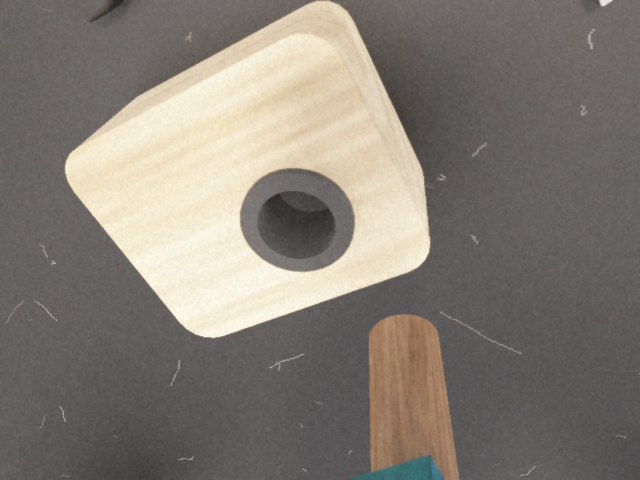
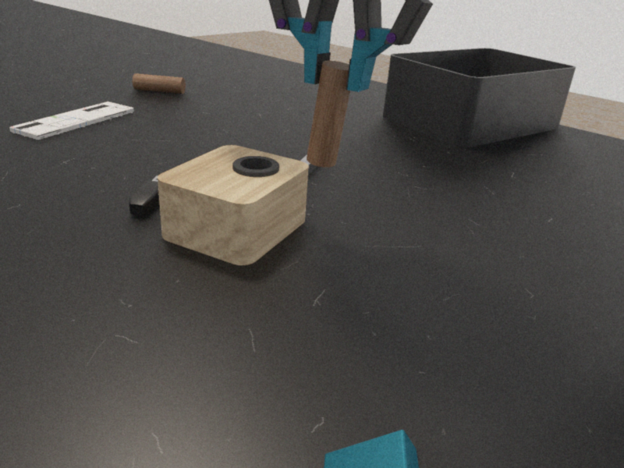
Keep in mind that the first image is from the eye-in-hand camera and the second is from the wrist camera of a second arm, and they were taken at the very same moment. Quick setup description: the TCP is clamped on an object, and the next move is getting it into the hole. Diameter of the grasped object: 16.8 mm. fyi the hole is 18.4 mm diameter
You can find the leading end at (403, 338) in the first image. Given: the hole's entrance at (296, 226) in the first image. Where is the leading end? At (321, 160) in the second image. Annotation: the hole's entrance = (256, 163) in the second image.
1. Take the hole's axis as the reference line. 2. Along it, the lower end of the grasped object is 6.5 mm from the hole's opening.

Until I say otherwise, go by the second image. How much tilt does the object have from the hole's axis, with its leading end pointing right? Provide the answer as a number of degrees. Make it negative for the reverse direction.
-6
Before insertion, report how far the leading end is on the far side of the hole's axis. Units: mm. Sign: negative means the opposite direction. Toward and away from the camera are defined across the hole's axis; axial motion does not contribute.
-7.1
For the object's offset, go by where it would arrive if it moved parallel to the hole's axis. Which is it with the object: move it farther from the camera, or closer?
Move it farther from the camera, 7.1 mm.
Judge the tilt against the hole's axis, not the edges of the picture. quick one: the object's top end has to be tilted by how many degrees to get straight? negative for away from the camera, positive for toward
-3°
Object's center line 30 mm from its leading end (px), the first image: (412, 451)
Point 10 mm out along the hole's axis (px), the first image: (289, 250)
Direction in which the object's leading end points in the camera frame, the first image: [0.05, -0.61, 0.79]
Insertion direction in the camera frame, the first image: [0.10, -0.54, 0.84]
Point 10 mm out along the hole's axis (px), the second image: (256, 147)
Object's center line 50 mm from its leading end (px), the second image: (337, 71)
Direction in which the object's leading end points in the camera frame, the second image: [-0.16, 0.85, 0.51]
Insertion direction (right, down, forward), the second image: [-0.06, 0.88, 0.47]
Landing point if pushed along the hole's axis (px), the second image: (320, 171)
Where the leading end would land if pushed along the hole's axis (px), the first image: (403, 321)
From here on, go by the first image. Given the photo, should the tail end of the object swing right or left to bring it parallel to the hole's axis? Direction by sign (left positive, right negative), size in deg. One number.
3
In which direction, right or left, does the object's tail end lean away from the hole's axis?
Right
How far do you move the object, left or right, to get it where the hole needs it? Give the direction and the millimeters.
28.0 mm left
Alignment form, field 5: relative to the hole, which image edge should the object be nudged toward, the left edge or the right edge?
Left edge
